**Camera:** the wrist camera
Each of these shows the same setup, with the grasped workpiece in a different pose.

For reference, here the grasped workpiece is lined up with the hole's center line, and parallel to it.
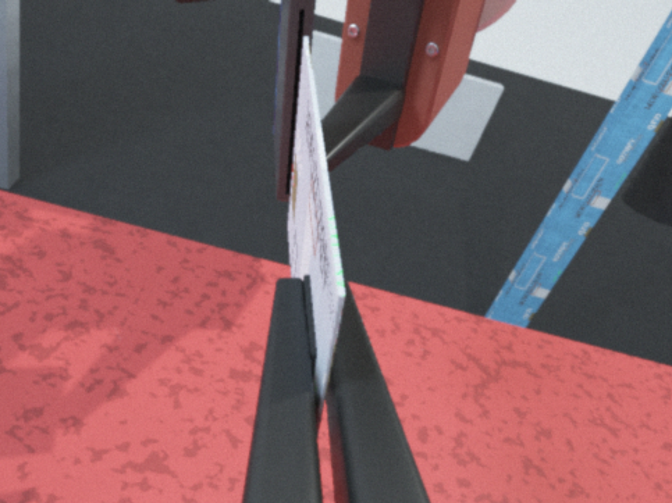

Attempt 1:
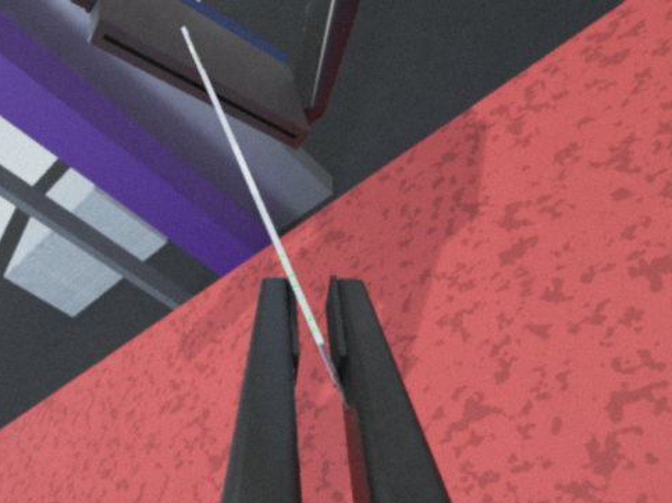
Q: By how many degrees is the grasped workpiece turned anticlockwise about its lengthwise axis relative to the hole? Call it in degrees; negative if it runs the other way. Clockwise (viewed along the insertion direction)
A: -39
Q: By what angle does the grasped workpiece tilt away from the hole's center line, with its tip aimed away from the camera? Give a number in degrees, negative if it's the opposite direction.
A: -5
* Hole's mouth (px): (208, 91)

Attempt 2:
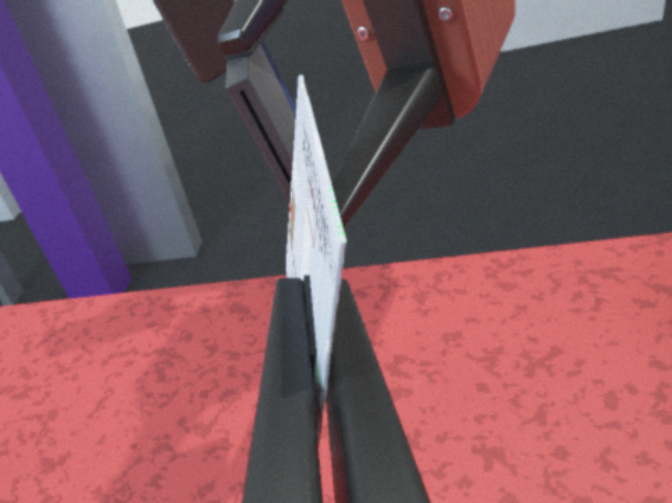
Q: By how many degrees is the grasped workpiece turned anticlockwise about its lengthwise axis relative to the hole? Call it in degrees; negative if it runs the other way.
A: -28
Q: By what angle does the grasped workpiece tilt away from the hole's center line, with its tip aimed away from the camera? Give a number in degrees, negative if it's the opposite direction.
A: 11
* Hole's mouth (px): (285, 172)

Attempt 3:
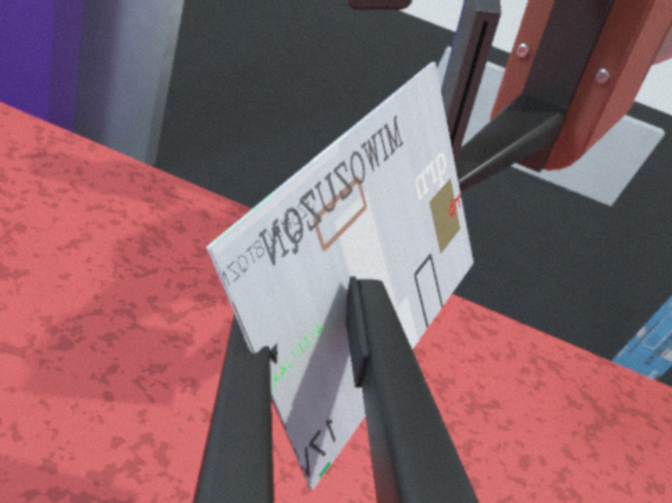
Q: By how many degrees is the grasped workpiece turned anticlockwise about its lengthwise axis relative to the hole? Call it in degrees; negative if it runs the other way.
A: 26
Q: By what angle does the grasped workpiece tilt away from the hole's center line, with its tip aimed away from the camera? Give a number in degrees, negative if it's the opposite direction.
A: 6
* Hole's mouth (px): (458, 118)

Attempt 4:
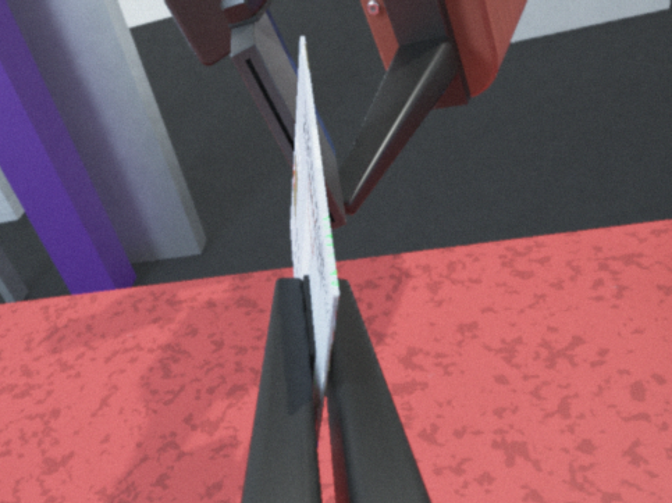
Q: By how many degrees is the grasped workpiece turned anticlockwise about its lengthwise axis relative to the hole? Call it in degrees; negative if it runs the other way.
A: -27
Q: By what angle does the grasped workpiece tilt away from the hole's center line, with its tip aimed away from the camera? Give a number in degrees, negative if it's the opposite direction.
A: 0
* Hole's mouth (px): (295, 149)

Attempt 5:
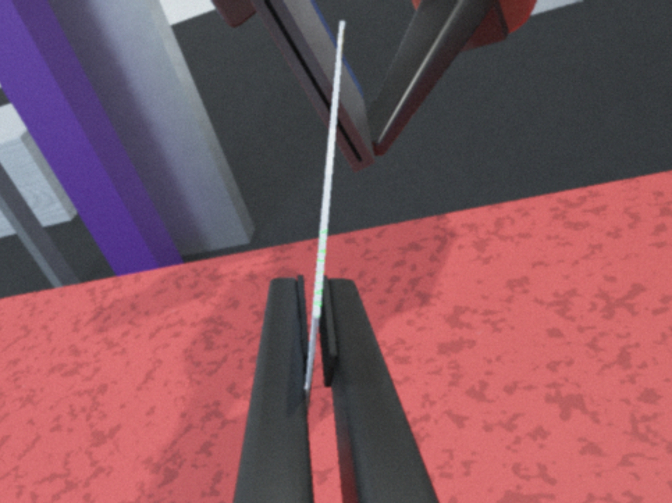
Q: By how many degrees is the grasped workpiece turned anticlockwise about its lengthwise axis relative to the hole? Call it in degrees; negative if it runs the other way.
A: -32
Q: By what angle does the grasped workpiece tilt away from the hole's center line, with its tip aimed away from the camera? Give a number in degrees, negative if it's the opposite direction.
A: -2
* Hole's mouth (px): (315, 83)

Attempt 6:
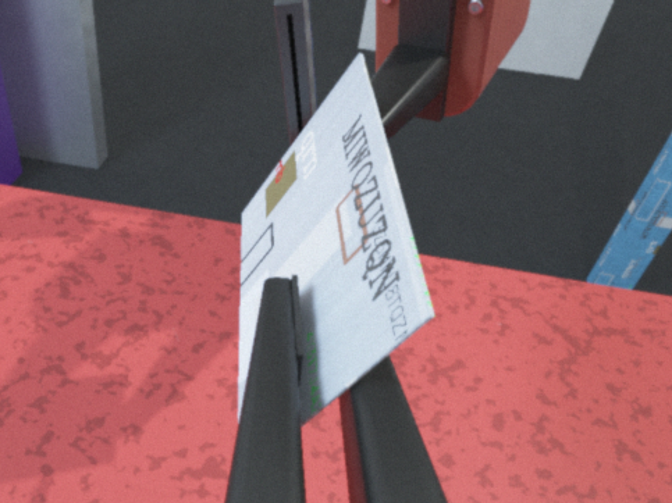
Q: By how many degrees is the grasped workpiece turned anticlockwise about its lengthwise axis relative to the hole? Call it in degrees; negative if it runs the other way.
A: -40
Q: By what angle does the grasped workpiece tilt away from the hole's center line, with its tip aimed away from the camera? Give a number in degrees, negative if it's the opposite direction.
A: 4
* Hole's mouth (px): (299, 120)

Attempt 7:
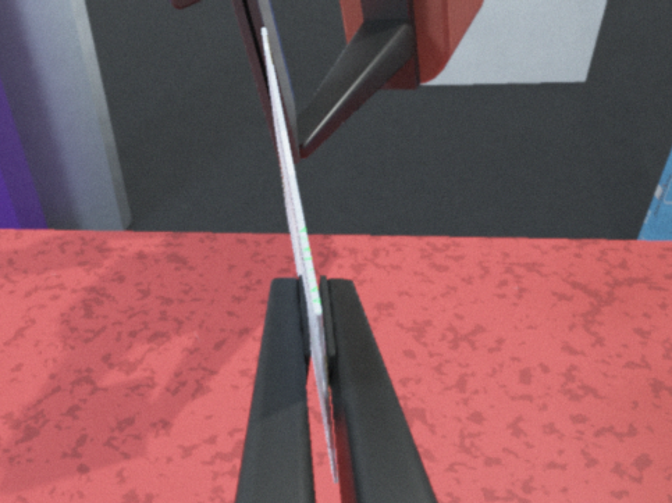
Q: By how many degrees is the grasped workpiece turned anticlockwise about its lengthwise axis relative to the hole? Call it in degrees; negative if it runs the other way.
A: -7
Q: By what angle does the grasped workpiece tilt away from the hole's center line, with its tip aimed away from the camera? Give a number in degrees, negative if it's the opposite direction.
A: -3
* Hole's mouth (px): (265, 75)
